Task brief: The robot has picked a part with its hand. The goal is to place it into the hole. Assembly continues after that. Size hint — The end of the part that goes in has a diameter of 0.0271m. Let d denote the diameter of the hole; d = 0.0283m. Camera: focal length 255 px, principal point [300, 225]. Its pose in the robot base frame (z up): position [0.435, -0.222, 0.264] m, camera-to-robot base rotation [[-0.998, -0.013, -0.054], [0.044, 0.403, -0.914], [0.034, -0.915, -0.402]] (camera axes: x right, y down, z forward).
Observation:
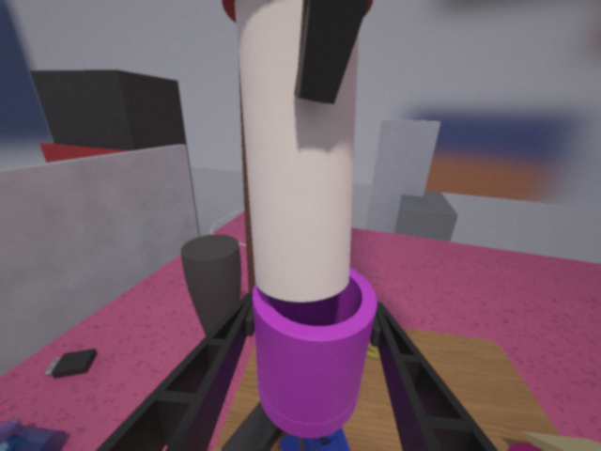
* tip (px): [302, 278]
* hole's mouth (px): [314, 289]
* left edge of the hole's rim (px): [267, 286]
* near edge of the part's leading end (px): [299, 301]
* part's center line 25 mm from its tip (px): [300, 194]
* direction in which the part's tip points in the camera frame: [0.02, 0.96, 0.28]
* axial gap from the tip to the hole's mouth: 3.6 mm
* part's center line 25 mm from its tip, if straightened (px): [305, 197]
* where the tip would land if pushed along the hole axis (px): [301, 288]
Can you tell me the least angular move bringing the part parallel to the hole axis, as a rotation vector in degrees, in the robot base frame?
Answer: [-9, -3, 0]
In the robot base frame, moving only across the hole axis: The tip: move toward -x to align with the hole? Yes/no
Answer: yes
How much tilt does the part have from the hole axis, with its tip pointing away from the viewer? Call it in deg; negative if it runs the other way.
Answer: -8
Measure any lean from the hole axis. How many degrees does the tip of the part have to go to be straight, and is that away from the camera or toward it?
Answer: 8°, away from the camera
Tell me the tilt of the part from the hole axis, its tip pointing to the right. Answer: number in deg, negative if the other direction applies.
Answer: 3
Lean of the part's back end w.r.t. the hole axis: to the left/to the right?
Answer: left
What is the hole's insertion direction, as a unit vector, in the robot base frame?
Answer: [0.00, -0.02, -1.00]
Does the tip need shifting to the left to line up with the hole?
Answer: no
